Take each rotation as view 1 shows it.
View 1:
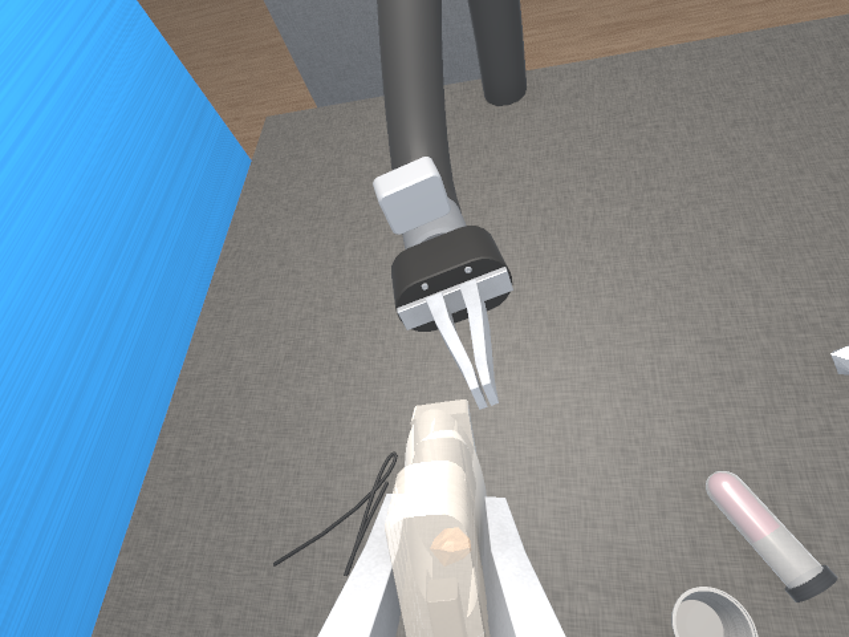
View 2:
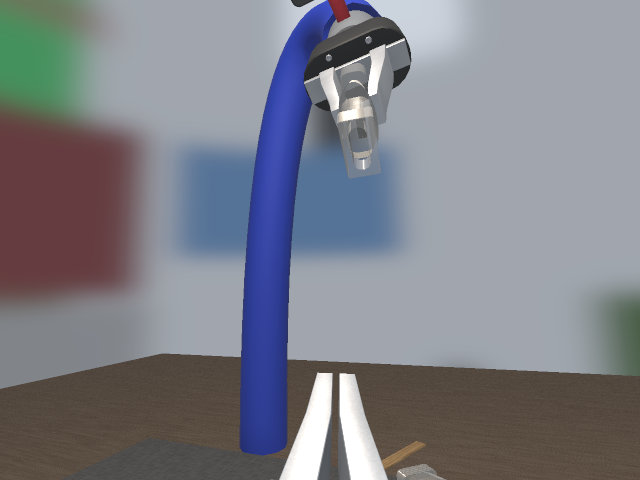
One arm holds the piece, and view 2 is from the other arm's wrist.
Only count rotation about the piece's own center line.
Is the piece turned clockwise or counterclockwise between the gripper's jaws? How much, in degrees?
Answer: Counterclockwise, 10°
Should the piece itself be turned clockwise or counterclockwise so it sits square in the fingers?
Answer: Clockwise
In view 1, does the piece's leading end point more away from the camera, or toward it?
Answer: Away
